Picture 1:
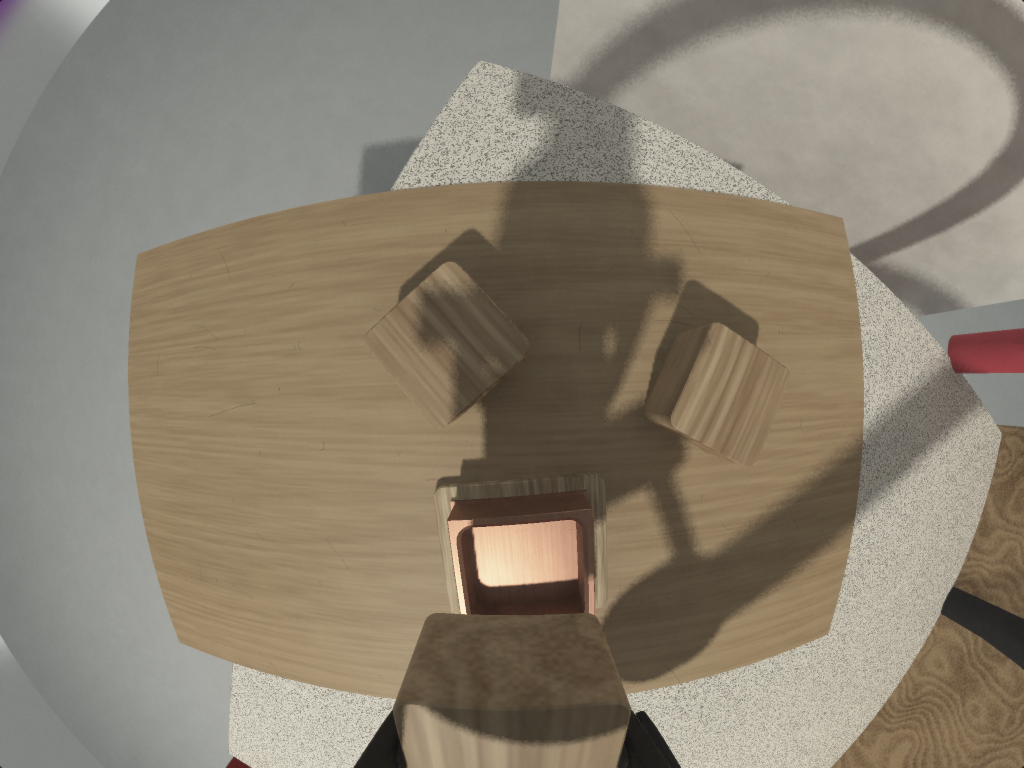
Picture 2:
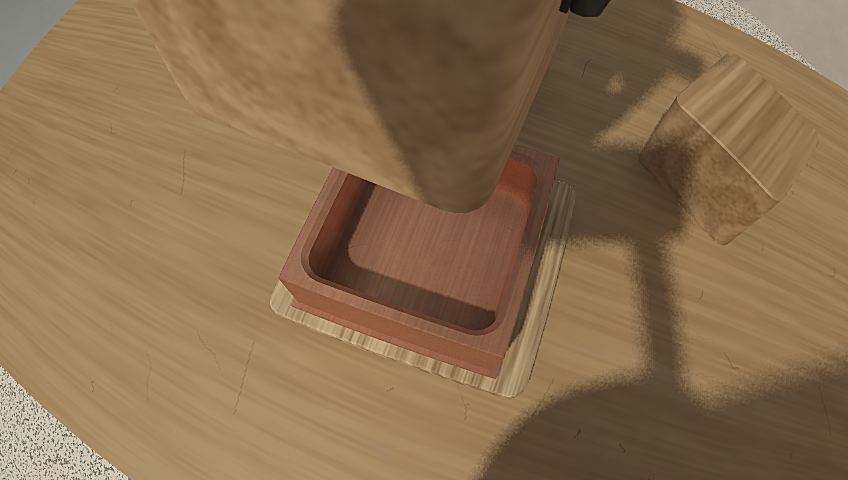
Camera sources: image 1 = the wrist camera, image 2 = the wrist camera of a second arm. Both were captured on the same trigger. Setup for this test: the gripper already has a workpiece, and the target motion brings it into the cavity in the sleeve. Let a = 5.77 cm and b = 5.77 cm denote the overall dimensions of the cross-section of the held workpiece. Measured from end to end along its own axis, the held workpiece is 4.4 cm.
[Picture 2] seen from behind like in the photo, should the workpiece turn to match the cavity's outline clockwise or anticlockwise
anticlockwise
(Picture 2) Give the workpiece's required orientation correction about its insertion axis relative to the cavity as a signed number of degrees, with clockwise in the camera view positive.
-4.7°
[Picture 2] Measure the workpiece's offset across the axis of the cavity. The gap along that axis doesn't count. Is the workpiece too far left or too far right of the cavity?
left
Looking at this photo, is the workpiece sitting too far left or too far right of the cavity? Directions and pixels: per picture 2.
It's sitting too far left.
